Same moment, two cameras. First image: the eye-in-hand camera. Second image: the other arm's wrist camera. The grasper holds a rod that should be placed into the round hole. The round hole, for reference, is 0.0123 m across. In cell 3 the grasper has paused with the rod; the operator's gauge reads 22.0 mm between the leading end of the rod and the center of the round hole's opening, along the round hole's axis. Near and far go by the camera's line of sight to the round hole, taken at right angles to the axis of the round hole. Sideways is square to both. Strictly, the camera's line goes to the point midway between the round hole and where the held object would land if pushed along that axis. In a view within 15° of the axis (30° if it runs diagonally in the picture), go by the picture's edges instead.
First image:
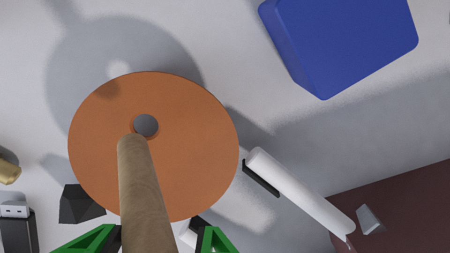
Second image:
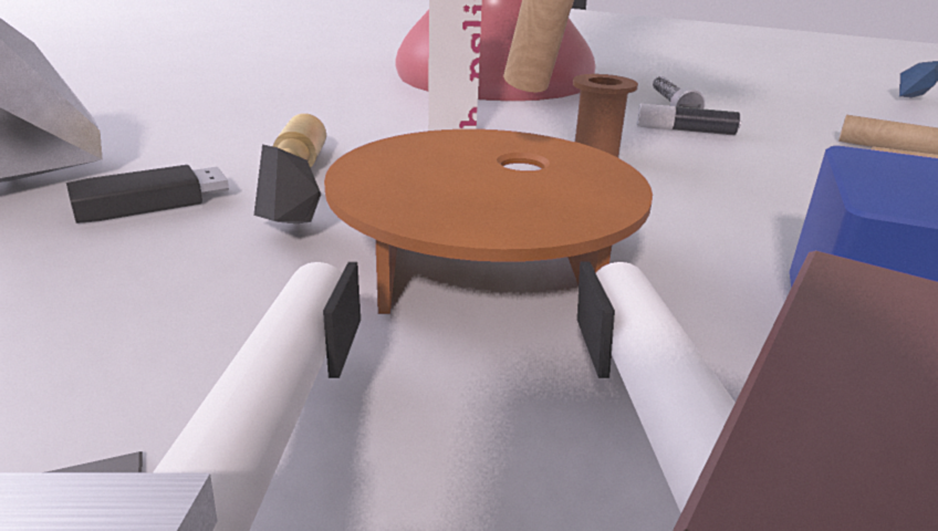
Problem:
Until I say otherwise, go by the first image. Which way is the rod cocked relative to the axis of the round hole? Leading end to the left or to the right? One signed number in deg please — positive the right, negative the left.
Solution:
-14
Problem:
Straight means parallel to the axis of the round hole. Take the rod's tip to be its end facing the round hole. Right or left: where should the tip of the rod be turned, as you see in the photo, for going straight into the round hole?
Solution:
right
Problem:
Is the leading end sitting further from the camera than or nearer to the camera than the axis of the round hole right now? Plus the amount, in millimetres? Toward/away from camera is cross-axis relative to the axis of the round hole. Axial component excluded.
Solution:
Further, 0.7 mm
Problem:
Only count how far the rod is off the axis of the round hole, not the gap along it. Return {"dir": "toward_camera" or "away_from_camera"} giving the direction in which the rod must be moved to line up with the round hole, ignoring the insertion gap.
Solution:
{"dir": "toward_camera"}
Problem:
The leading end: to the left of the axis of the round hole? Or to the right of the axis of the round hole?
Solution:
Left
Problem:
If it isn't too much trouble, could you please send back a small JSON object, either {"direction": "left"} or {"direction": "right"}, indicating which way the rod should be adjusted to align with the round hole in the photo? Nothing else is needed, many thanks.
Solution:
{"direction": "right"}
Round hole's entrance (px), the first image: (145, 126)
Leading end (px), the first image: (132, 146)
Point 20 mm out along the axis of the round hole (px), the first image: (136, 143)
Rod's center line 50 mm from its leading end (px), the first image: (146, 228)
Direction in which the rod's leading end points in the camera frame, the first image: [-0.35, -0.35, 0.87]
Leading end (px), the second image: (526, 80)
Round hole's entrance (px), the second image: (523, 161)
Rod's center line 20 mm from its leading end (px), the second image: (546, 5)
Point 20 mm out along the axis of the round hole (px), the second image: (528, 88)
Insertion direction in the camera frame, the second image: [-0.04, 0.88, 0.47]
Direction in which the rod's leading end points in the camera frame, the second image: [-0.19, 0.73, 0.65]
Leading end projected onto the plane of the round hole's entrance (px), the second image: (520, 160)
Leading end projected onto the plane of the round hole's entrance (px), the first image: (143, 127)
